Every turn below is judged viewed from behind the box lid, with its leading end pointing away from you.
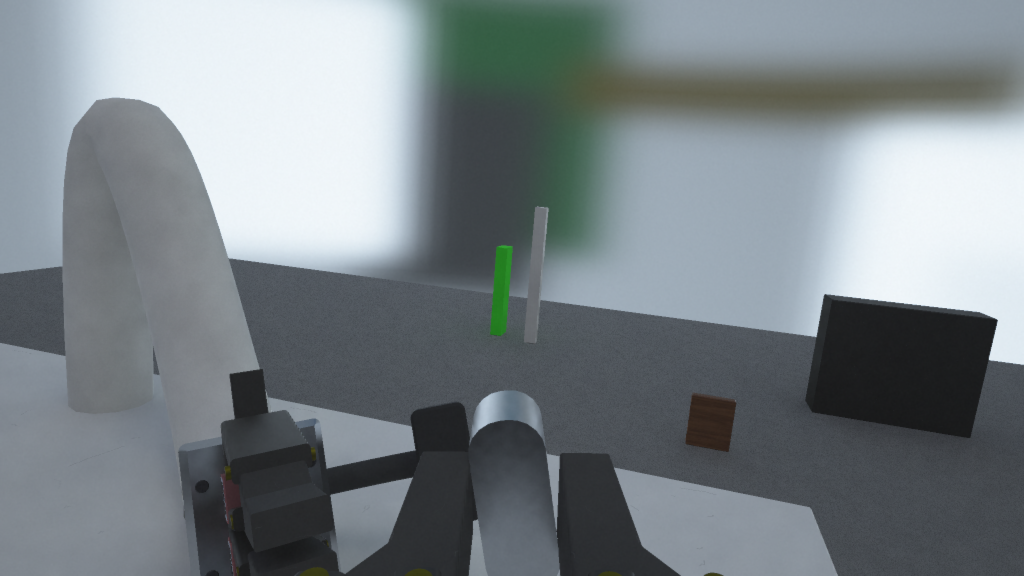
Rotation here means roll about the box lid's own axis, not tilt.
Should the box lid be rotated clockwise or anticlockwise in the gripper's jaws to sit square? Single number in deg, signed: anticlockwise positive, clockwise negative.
-8
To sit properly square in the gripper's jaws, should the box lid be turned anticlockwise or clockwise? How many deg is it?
clockwise, 8 deg
